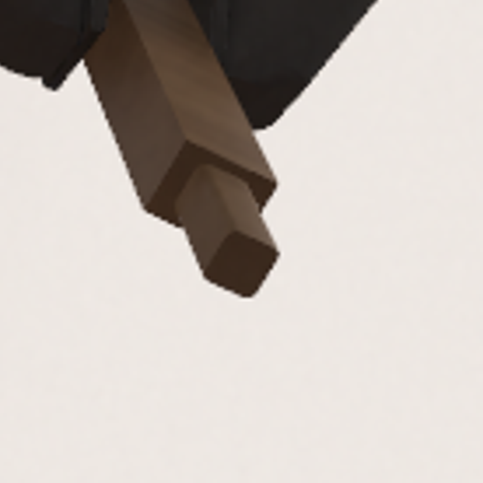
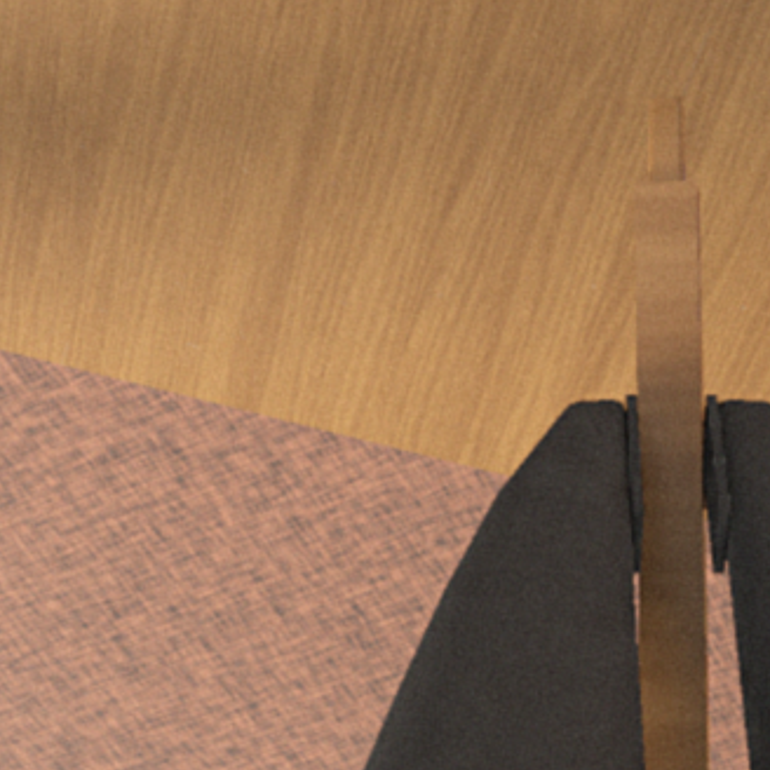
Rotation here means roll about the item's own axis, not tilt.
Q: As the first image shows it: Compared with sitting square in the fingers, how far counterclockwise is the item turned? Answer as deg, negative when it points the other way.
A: -9.1
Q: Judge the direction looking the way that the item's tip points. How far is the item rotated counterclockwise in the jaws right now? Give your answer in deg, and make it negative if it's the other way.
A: 9.1
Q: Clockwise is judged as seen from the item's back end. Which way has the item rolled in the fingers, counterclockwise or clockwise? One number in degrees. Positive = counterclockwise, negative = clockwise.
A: 9.1
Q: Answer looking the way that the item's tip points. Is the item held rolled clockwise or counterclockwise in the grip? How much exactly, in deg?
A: counterclockwise, 9.1 degrees
